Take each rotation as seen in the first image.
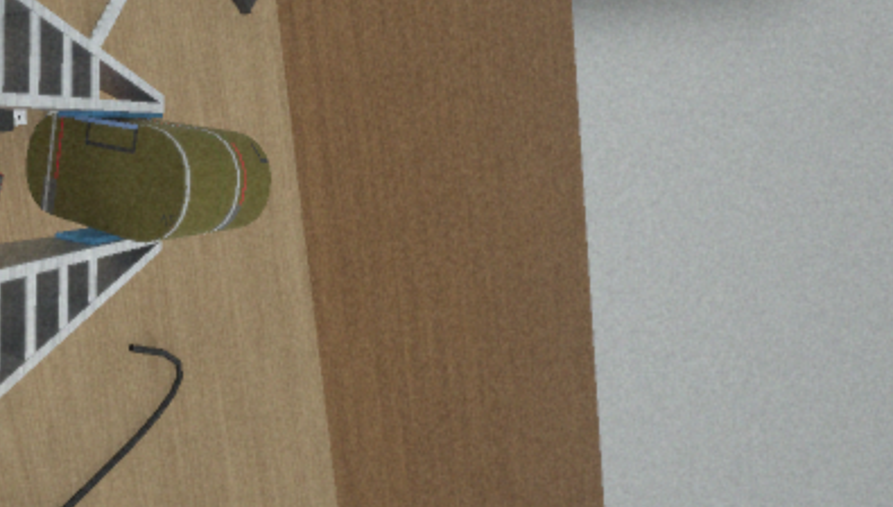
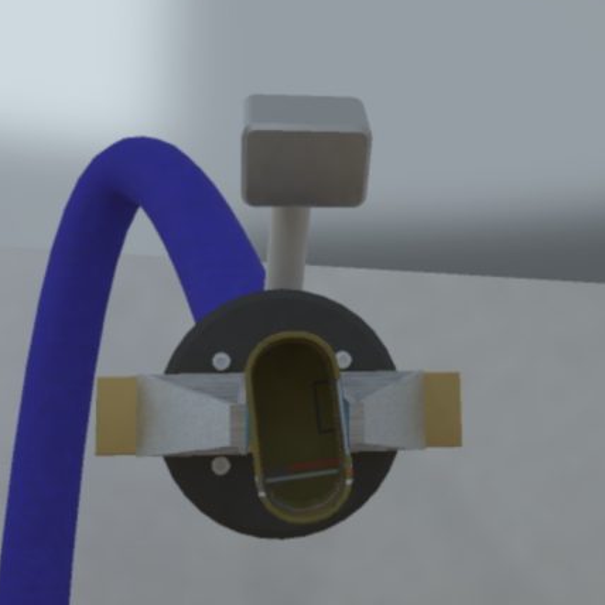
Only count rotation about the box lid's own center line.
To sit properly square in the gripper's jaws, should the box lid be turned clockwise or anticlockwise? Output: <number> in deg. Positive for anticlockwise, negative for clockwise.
6

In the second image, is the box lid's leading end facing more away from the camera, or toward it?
Toward

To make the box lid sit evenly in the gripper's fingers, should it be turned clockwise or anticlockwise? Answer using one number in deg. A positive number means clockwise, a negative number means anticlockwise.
-6
